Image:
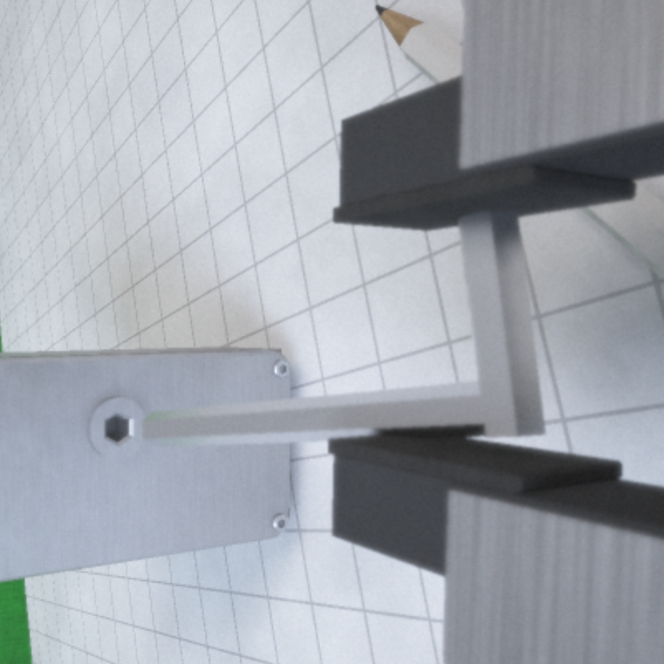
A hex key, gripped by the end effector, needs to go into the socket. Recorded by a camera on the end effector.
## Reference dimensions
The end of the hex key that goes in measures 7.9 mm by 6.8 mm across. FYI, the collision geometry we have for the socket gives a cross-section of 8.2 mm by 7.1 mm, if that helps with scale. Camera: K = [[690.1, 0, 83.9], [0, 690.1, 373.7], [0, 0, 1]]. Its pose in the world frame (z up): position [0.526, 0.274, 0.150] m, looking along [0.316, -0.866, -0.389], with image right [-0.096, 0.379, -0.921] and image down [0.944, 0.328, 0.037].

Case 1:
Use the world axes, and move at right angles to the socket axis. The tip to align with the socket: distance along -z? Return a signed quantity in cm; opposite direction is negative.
+0.77
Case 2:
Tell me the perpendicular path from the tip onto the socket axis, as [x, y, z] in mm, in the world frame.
[4.6, 1.3, -7.7]
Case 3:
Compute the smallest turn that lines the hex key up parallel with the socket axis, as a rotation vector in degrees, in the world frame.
[11, 3, -9]
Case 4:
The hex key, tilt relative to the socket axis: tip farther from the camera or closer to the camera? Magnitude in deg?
8.4° closer
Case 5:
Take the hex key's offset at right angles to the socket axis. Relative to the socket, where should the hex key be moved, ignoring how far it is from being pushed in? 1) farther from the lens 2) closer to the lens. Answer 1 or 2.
1
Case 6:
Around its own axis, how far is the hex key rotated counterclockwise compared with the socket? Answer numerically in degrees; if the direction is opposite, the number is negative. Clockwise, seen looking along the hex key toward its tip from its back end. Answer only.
-0.7
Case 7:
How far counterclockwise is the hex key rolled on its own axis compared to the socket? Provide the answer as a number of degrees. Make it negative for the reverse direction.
-0.7
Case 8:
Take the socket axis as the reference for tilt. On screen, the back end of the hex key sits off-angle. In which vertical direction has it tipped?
Up
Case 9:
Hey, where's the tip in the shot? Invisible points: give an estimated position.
[152, 429]
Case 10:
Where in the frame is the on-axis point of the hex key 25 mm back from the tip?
[233, 424]
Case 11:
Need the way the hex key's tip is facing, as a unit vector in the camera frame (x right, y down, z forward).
[-0.56, 0.11, 0.82]
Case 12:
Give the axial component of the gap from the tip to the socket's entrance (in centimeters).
3.36
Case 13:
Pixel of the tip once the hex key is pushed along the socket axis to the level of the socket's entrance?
[93, 413]
